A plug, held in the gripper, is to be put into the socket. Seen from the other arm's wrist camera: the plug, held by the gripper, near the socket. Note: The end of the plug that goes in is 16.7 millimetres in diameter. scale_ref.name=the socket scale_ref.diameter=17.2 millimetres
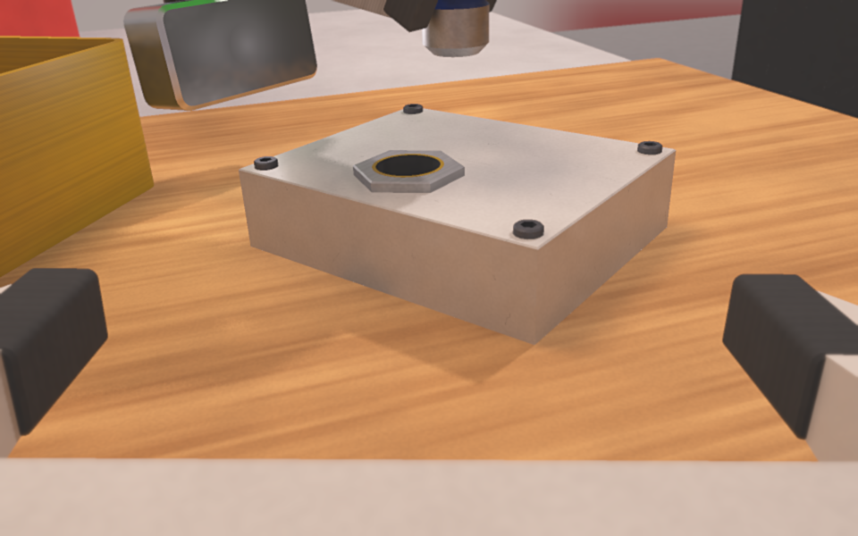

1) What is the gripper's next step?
Shift the plug 13.4 mm left and 4.1 mm towards the camera. Then push it straight in.
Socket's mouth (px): [408, 165]
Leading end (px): [455, 52]
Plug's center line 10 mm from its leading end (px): [455, 11]
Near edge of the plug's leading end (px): [456, 57]
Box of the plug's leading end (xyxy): [432, 48, 479, 57]
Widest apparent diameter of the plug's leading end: 46 px
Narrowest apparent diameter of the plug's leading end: 9 px
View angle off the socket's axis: 71°
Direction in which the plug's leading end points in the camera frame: [0.03, 0.89, 0.45]
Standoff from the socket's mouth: 27.7 mm
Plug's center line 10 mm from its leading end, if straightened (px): [455, 11]
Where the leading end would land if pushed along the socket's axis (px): [458, 158]
